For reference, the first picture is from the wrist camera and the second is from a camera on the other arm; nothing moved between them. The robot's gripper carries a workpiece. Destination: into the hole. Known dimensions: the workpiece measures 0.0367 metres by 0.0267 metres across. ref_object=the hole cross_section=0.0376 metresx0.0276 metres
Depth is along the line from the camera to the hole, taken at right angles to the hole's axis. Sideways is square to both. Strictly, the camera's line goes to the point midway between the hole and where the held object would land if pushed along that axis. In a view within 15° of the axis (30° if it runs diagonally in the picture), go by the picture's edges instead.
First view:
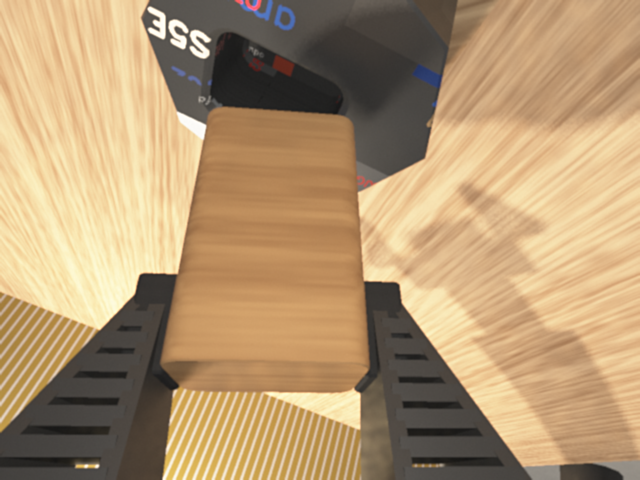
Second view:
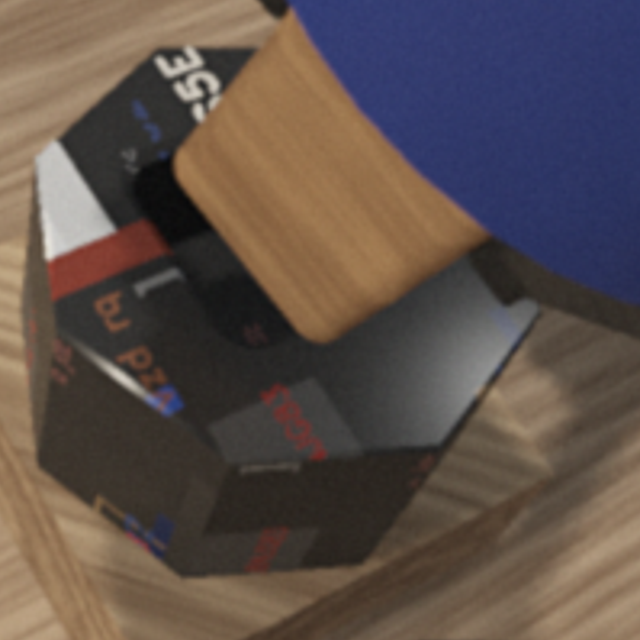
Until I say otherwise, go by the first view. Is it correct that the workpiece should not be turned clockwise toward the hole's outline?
No
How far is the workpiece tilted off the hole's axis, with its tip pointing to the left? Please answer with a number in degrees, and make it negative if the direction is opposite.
16.8
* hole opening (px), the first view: (271, 101)
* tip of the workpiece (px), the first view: (281, 148)
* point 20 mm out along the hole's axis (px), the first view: (244, 146)
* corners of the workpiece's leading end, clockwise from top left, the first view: (204, 104), (356, 115), (341, 183), (218, 176)
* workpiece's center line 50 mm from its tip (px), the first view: (270, 328)
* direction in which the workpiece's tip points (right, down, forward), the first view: [-0.01, -0.86, 0.51]
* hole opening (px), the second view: (251, 224)
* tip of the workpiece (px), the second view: (301, 209)
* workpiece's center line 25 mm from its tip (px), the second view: (368, 148)
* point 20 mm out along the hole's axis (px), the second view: (275, 149)
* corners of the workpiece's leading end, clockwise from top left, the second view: (160, 160), (285, 72), (433, 258), (316, 355)
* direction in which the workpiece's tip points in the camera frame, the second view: [-0.22, 0.16, 0.96]
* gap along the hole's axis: 1.52 cm
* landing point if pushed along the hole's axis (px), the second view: (280, 264)
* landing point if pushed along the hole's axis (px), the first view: (298, 114)
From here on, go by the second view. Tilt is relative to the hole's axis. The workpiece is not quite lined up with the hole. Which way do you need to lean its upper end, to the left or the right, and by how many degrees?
To the left, 13.0°
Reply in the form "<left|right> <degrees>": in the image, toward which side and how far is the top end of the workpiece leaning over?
right 13.0
